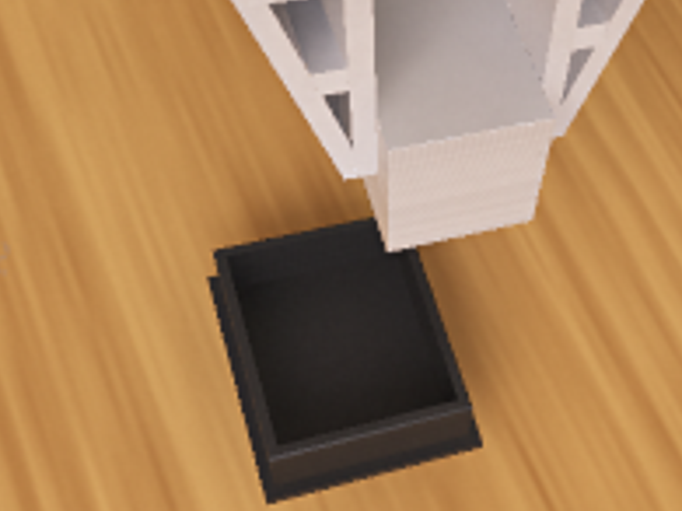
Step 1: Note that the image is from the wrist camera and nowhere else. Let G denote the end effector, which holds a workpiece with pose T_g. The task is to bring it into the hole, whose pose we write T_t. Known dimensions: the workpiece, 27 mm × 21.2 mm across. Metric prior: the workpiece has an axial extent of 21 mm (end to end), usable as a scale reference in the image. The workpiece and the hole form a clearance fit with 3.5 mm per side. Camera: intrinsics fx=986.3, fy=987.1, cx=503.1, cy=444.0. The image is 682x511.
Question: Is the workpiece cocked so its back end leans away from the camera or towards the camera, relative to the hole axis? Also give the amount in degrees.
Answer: 0°

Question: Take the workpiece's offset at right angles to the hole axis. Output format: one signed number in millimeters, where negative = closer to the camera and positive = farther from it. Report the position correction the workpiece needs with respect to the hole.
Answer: -15.5

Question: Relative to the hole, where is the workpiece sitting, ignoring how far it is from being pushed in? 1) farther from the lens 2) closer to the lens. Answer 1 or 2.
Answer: 1

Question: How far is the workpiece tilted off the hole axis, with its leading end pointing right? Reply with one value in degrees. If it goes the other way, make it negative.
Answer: 0

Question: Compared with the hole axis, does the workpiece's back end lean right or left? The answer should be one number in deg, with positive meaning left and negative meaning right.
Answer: 0

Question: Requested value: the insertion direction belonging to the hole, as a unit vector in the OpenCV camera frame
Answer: [-0.12, 0.38, 0.92]

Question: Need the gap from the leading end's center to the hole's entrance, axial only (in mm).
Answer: 22.0

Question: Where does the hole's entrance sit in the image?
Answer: (340, 326)

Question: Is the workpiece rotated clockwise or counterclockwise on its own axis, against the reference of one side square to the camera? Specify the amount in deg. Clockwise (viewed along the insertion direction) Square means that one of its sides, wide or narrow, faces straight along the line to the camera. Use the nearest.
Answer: 20° counterclockwise

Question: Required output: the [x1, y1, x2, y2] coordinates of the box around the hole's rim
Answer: [225, 220, 458, 446]

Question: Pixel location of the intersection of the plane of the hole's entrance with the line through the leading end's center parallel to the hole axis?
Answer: (425, 245)

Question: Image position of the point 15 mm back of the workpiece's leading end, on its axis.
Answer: (437, 85)

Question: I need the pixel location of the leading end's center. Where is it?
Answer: (432, 159)

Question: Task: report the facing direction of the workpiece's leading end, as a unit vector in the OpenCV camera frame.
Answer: [-0.11, 0.38, 0.92]

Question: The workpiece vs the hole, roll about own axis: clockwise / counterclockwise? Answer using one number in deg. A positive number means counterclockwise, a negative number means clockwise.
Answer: 0
